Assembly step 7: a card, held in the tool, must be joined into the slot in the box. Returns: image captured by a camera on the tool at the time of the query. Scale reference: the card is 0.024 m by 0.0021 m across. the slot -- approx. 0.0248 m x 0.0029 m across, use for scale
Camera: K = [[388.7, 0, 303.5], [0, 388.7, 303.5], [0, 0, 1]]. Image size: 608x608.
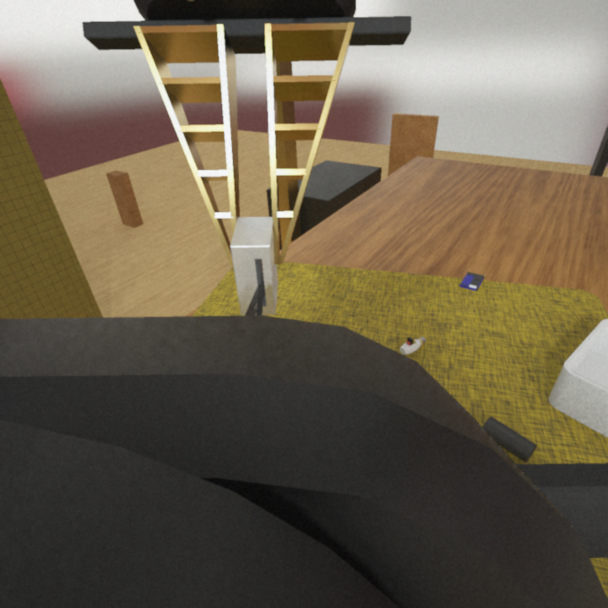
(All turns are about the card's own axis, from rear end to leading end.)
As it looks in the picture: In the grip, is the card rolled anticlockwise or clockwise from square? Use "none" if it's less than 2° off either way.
clockwise

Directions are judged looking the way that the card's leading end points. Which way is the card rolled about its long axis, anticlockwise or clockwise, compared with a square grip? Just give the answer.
clockwise
